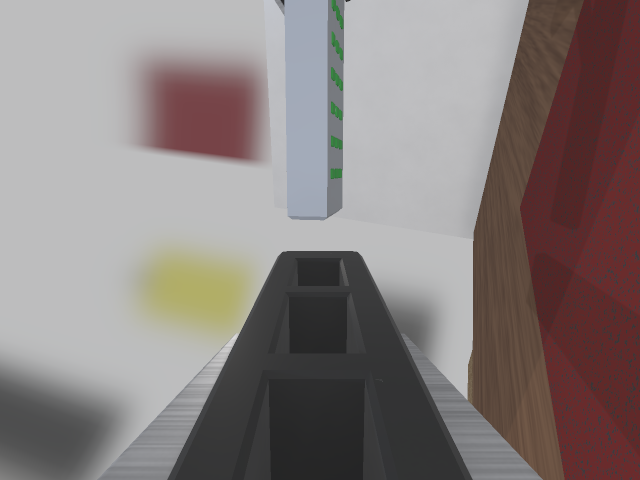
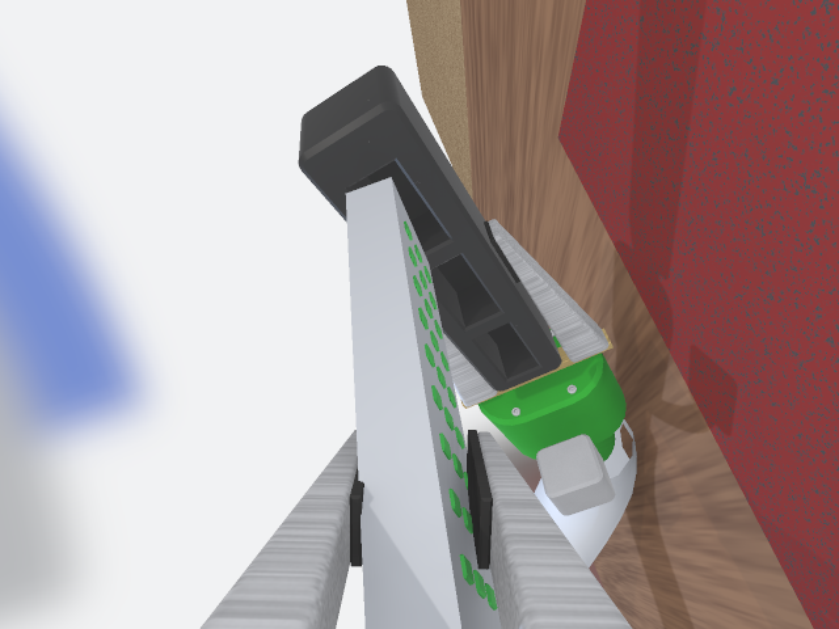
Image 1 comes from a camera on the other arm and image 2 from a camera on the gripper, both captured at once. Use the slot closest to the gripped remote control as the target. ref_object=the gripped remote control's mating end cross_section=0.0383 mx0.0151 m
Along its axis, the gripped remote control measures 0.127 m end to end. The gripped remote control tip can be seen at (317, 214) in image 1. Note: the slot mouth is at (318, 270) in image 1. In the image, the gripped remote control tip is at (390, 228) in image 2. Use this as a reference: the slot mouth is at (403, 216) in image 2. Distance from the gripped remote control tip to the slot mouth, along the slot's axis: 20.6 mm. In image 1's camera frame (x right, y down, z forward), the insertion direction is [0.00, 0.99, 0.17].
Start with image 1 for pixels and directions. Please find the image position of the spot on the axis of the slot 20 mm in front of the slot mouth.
(318, 219)
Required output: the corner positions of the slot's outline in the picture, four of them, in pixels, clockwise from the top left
(297, 258), (339, 258), (345, 284), (290, 284)
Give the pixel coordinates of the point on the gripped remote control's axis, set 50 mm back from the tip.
(317, 88)
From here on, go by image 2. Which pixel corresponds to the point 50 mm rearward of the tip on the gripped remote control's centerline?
(405, 341)
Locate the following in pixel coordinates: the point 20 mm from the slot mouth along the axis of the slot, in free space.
(408, 250)
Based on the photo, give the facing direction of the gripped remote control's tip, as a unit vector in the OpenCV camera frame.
[-0.12, -0.72, 0.68]
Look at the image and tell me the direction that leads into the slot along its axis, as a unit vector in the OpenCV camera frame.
[-0.12, -0.72, 0.68]
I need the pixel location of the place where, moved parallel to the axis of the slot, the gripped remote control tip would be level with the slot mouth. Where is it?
(385, 194)
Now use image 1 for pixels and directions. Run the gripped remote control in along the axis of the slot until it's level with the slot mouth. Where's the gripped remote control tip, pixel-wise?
(317, 263)
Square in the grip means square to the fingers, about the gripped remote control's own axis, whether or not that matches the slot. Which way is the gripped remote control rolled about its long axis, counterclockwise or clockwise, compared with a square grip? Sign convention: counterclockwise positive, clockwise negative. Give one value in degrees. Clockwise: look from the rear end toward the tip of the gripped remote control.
19
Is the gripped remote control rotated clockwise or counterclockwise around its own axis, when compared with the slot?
clockwise
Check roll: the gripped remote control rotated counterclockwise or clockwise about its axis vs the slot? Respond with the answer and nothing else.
clockwise
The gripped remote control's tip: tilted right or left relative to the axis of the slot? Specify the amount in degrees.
0°
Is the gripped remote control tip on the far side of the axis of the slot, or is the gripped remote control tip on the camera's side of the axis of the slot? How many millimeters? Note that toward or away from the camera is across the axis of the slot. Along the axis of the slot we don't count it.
far side, 12.0 mm
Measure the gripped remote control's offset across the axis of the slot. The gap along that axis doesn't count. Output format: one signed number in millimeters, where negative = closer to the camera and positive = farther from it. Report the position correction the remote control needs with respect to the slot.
-12.0
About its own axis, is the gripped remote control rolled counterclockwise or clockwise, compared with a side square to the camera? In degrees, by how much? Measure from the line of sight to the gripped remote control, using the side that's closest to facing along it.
clockwise, 12°
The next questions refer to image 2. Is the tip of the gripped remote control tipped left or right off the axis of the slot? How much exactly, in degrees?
0°
